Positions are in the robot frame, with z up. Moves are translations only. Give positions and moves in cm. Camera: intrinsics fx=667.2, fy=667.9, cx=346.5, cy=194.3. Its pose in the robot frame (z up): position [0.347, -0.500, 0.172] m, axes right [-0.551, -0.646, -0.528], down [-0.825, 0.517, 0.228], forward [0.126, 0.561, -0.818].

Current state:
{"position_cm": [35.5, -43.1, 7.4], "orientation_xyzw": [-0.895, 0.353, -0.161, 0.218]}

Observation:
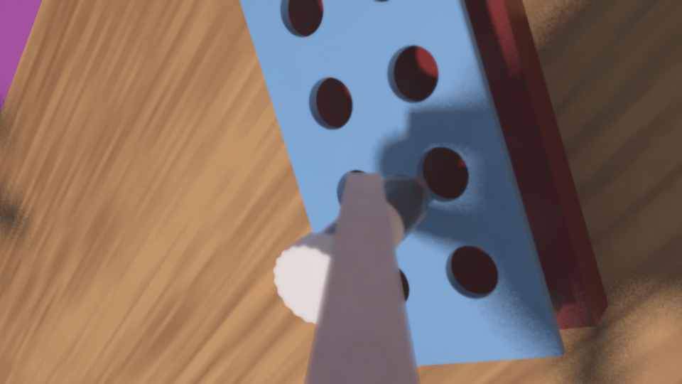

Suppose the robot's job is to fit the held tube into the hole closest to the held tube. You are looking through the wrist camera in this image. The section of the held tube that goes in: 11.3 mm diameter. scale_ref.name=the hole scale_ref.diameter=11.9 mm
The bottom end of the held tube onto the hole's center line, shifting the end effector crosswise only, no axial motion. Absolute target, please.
[35.4, -43.5, 7.4]
